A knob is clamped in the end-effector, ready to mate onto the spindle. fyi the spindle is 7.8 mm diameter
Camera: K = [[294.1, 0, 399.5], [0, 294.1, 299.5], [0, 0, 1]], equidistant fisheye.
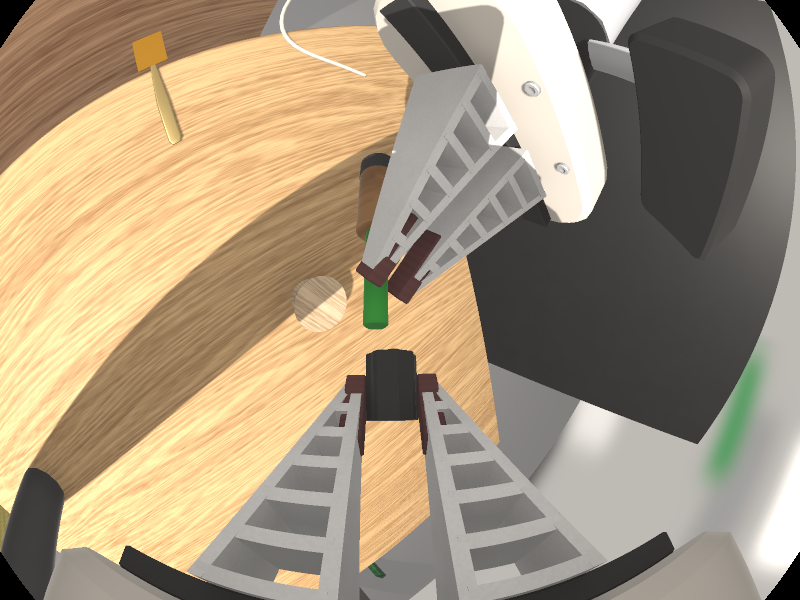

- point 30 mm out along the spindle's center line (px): [376, 426]
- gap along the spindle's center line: 8.1 mm
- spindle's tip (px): [375, 326]
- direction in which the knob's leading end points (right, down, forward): [-0.03, -0.91, 0.42]

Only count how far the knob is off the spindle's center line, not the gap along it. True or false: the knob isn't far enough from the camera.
False

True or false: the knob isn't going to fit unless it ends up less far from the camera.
True

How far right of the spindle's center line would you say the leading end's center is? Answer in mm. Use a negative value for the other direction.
4.6
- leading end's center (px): [391, 354]
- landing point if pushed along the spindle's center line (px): [390, 329]
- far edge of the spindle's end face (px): [375, 329]
